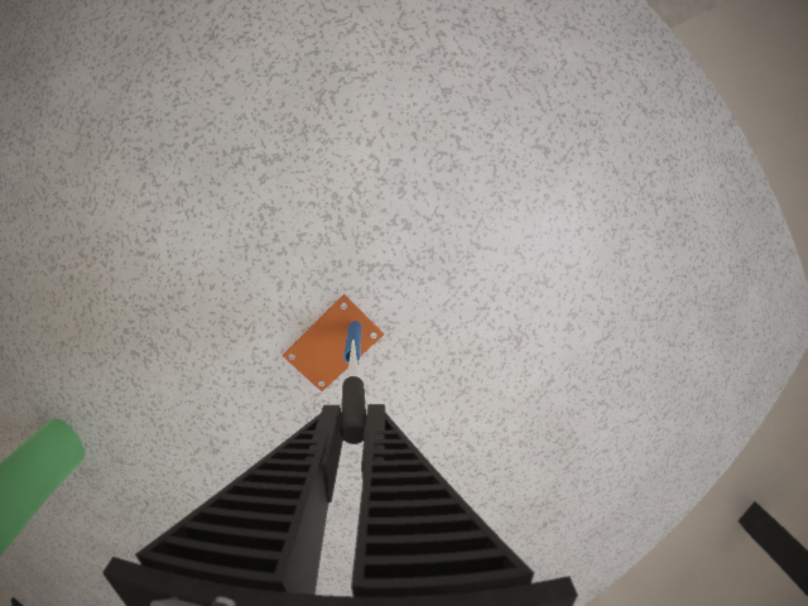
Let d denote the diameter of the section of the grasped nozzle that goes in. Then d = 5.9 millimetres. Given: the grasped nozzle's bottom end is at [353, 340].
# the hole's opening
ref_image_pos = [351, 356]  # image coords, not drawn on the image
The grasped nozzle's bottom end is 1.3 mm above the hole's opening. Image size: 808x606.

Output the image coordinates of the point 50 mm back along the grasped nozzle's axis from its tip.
[353, 380]
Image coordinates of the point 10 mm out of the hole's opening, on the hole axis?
[351, 363]
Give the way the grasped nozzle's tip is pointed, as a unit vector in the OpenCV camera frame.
[-0.11, -0.28, 0.95]
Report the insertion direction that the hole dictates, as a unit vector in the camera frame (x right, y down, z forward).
[-0.07, -0.26, 0.96]
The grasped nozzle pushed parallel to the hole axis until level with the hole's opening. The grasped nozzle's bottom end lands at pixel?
[353, 340]
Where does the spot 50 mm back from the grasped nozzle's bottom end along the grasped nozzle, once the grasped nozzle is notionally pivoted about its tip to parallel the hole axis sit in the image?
[349, 378]
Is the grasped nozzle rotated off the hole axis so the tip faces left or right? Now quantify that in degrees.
Left, 2°
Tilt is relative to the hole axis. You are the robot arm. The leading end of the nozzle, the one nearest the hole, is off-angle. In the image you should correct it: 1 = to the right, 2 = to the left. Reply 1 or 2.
1
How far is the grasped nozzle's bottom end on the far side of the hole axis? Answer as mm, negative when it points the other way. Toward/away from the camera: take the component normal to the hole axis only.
-10.0
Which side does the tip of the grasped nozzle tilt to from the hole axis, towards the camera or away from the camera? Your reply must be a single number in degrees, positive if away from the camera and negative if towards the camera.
-1
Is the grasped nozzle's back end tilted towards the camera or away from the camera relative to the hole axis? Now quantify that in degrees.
Away, 1°
